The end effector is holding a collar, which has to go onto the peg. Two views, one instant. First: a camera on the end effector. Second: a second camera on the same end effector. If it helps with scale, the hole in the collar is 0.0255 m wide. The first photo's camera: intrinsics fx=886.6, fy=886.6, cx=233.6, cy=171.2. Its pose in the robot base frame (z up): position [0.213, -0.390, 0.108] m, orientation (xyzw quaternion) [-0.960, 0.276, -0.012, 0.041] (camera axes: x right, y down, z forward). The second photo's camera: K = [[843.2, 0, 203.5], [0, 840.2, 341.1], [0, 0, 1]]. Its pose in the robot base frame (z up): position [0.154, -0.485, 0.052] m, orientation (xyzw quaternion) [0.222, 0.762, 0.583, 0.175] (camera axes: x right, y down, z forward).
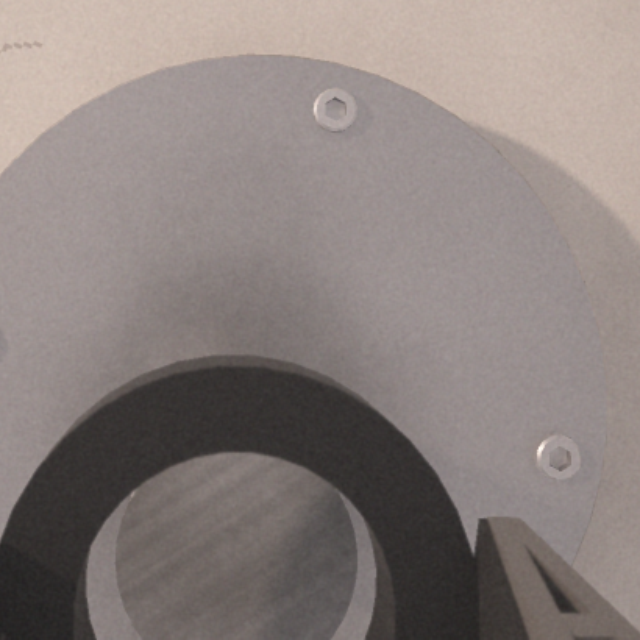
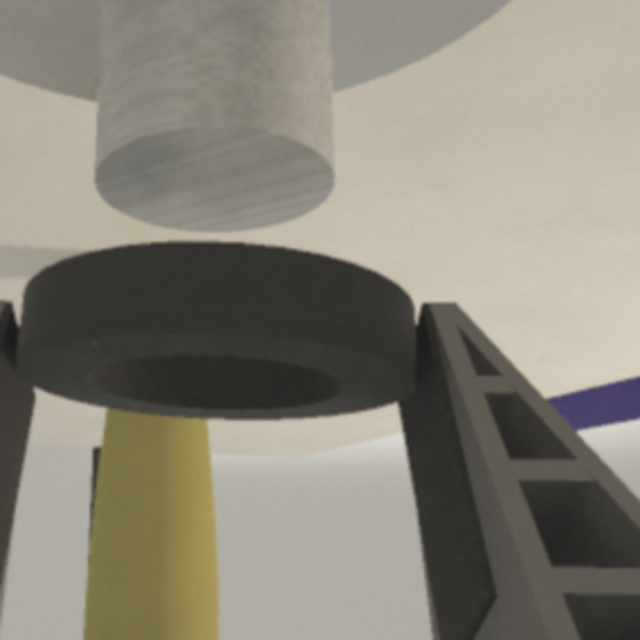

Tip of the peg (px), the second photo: [214, 186]
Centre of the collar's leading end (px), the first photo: [232, 580]
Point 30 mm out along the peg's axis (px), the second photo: [213, 477]
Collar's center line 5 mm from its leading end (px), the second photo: [216, 358]
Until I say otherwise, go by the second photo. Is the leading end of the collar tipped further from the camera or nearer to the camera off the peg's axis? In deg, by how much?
0 degrees
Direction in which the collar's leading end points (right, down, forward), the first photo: [-0.04, 0.08, 1.00]
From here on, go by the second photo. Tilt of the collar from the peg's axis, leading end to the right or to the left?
Right
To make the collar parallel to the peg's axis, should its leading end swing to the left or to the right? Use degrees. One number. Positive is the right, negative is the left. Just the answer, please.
-2
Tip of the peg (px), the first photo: [236, 558]
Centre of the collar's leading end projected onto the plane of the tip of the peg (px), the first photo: [232, 533]
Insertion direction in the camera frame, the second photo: [0.01, -0.97, 0.26]
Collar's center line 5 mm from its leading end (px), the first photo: [234, 602]
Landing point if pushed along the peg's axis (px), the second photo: [218, 197]
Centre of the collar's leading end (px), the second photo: [218, 311]
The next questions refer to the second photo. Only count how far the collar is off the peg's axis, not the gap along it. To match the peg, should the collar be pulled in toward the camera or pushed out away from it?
Pulled in
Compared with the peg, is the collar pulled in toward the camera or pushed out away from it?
Pushed out
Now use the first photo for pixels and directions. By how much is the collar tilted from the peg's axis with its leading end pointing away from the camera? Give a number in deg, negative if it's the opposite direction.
0
